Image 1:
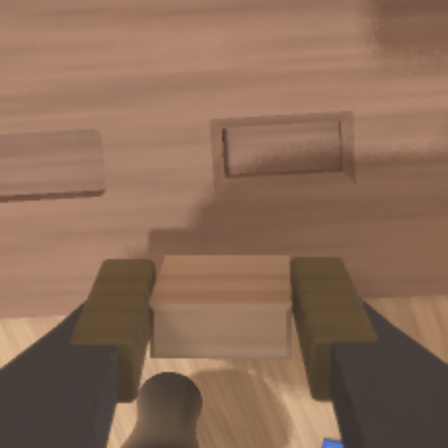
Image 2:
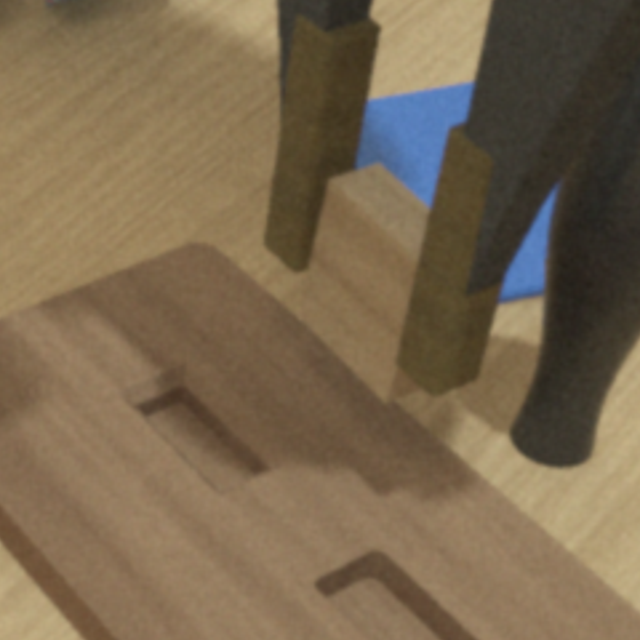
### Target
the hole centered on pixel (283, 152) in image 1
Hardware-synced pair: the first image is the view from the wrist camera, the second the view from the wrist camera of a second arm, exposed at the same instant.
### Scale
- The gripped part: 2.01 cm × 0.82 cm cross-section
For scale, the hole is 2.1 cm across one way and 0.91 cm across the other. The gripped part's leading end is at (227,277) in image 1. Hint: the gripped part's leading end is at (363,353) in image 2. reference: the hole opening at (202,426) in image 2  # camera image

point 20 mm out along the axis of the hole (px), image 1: (289,174)
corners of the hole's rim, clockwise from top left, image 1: (221,130), (342,122), (344,173), (224,180)
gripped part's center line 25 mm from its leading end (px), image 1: (219,333)
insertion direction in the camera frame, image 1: [0.02, -0.17, 0.98]
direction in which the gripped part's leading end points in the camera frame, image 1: [0.06, -0.19, 0.98]
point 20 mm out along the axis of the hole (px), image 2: (217,319)
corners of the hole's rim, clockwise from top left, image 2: (134,395), (184,374), (272,458), (221,482)
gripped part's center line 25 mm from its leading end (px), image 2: (403,209)
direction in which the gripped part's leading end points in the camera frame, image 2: [-0.04, 0.67, 0.74]
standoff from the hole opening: 13.8 mm
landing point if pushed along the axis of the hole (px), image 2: (346,425)
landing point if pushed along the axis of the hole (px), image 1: (227,255)
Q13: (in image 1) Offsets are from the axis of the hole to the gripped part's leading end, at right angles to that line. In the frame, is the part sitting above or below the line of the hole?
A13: Below
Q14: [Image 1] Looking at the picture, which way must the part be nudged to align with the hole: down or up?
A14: Up
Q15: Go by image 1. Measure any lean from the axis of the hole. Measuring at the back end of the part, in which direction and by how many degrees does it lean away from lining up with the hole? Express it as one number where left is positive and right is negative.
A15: +2°
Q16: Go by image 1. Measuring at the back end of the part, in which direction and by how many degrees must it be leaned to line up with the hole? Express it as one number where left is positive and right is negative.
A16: -2°
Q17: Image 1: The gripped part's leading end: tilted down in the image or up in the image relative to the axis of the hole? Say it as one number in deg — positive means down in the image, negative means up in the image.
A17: -1
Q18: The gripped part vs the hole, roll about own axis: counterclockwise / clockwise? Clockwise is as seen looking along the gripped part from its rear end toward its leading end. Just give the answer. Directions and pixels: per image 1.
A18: clockwise
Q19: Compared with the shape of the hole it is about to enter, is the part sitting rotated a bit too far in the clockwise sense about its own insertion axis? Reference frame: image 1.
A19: Yes
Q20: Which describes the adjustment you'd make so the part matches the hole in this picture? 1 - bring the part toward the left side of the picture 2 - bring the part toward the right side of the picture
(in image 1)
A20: 2
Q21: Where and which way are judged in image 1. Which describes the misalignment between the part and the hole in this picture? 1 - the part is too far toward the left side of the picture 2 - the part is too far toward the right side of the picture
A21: 1
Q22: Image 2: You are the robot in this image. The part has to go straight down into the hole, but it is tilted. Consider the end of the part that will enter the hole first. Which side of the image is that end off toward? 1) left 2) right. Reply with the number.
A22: 1
